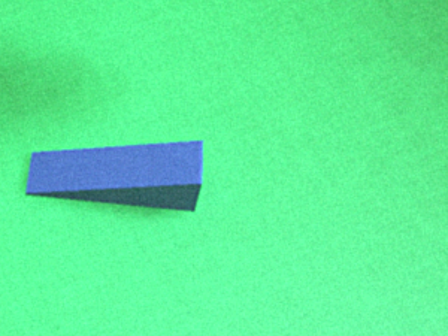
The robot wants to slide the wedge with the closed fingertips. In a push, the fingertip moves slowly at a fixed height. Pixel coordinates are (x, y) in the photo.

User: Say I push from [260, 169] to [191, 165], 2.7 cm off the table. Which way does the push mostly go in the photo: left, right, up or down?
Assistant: left

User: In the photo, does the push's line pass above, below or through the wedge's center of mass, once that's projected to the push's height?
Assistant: Through it

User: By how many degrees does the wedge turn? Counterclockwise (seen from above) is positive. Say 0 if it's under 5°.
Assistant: 0
